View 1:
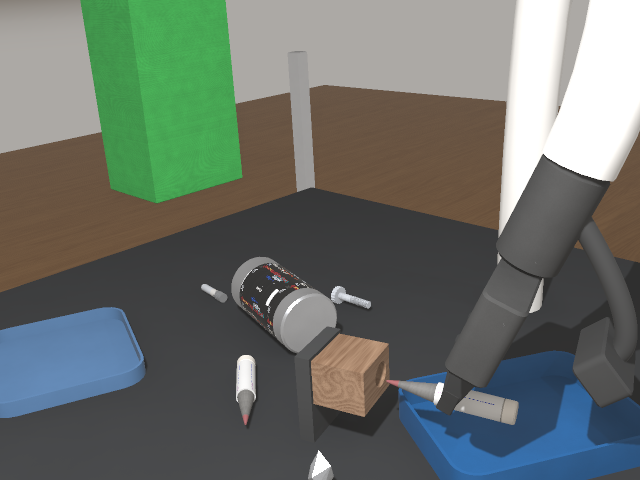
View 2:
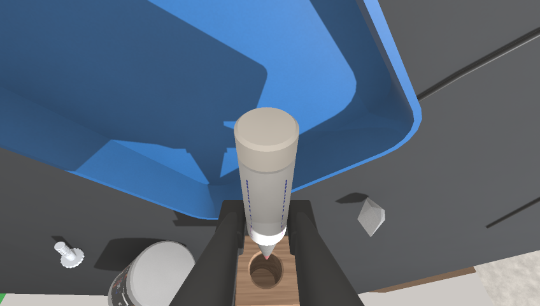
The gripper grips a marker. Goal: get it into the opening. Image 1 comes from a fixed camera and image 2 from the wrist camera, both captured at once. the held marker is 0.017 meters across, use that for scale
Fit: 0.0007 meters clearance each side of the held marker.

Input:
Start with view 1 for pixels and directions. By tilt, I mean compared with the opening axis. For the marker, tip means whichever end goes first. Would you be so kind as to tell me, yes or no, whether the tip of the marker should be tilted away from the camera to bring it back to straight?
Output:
Yes
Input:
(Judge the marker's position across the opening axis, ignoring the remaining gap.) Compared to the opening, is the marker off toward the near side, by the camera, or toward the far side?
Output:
Toward the far side, 2.5 mm.
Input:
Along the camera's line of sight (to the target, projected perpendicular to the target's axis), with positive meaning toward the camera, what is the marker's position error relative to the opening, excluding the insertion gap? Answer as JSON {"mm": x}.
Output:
{"mm": -2.5}
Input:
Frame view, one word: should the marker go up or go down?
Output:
up
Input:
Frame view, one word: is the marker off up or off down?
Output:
down
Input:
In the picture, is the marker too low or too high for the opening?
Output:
It's too low in the picture.
